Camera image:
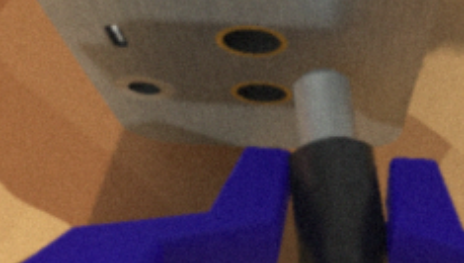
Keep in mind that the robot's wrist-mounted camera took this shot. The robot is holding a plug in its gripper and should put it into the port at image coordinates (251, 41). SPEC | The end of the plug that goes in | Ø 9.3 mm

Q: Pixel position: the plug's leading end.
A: (320, 78)
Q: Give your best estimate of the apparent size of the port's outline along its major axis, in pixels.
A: 59 px
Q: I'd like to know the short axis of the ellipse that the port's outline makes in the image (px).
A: 25 px
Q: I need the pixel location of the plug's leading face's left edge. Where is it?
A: (300, 79)
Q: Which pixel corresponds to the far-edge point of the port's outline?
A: (252, 54)
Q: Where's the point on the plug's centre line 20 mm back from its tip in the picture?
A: (335, 191)
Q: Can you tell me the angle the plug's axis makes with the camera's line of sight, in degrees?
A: 63°
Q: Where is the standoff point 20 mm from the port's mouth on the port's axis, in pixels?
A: (243, 157)
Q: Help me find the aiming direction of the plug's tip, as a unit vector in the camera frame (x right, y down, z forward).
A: [-0.13, -0.81, 0.58]
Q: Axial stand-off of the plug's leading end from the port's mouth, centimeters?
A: 0.51 cm
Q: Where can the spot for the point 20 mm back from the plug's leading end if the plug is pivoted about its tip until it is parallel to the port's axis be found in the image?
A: (317, 195)
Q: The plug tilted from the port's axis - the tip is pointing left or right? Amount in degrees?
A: Left, 8°
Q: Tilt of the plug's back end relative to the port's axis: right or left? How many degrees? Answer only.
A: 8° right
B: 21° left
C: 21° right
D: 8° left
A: A
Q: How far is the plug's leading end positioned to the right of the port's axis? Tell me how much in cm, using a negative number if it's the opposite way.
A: 1.17
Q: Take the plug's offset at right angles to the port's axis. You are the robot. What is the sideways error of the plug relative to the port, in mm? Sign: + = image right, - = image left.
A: +11.7 mm
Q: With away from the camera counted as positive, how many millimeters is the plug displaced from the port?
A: 1.9 mm
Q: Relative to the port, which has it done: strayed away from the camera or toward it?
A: away
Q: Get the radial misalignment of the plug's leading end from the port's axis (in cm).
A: 1.19 cm
